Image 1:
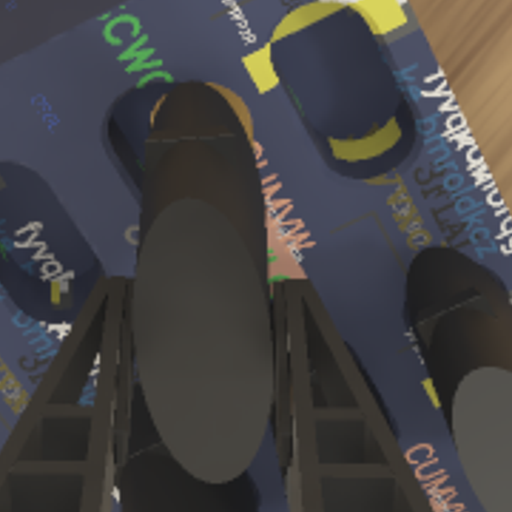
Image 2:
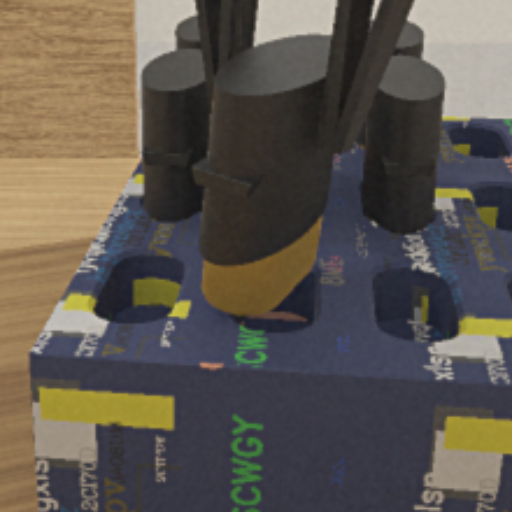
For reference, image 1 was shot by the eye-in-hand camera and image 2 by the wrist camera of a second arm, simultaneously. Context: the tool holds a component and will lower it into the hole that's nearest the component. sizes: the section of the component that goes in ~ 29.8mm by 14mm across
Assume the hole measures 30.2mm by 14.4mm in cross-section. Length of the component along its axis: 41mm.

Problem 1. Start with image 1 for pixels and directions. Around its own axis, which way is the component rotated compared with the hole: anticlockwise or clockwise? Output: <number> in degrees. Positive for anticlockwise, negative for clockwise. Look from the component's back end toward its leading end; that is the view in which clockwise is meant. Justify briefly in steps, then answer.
Across its leading end, its midline runs from [158, 176] to [253, 169]
Matched to the hole, that would run from [163, 191] to [249, 154]
So it's rolled about 22° clockwise
So: -22

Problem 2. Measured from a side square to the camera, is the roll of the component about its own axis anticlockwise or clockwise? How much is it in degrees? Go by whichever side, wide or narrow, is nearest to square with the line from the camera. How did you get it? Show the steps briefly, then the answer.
Across its leading end, its midline runs from [158, 176] to [253, 169]
Square to the camera, that would run from [158, 172] to [253, 173]
So it's rolled about 6° anticlockwise
So: 6° anticlockwise

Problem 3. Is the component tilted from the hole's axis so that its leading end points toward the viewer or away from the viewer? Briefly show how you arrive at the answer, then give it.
If it were straight, the component would be seen about 32° from end-on
It's seen about 30° from end-on
Its back end leans 32 - 30 = 2° toward the viewer, so its leading end points away from the viewer
So: Away

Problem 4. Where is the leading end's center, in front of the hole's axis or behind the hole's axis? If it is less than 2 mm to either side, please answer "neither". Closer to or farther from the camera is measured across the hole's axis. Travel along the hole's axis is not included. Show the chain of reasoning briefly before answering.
Image 1: leading end at [206, 172], hole at [186, 174]
Image 2: leading end at [259, 277], hole at [276, 290]
Let g be the gap along the axis, d the offset away from image 1's camera, and s the offset to the right in image 1
s ≈ 2.8 mm
In image 1 it looks 0.3 mm out along the axis: 0.52 g + 0.85 d - 0.01 s = 0.3
In image 2 it looks 2.2 mm out along the axis: 0.9 g + 0.42 d + 0.15 s = 2.2
Solving: g = 2.5 mm, d = -1.2 mm
So: neither

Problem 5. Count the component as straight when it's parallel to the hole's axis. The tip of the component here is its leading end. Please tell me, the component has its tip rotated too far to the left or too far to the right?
Too far to the right.

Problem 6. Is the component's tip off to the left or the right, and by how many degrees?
The right, 6°

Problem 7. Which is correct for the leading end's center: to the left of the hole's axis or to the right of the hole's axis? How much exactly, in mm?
2.8 mm right

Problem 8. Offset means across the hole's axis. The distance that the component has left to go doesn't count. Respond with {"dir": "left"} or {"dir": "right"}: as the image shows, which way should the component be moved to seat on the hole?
{"dir": "left"}

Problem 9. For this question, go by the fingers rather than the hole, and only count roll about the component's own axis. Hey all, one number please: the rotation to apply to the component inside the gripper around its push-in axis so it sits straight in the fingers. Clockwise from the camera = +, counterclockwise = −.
6°

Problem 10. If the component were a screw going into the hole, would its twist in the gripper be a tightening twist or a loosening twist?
It would be a loosening twist of 6 degrees.
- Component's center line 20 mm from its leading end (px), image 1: [205, 250]
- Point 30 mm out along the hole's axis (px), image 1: [208, 298]
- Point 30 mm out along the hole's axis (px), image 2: [281, 133]
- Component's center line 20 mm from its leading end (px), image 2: [272, 178]
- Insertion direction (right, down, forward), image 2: [-0.01, 0.94, 0.35]
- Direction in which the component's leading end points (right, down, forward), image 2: [-0.09, 0.90, 0.42]
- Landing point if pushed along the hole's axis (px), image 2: [259, 290]
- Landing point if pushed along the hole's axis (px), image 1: [204, 163]
